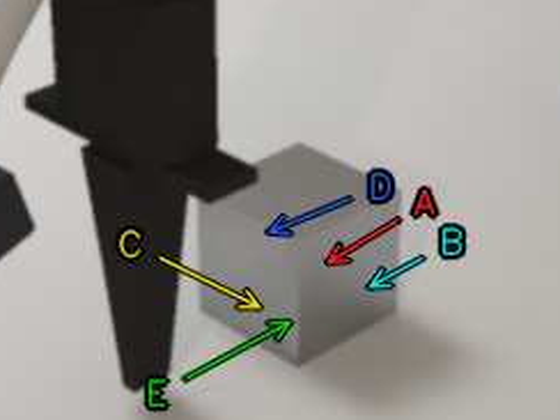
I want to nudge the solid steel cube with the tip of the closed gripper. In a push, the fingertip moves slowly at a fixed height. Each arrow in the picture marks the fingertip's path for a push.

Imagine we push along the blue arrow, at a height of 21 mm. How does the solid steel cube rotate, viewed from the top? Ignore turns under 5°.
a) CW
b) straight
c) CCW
c
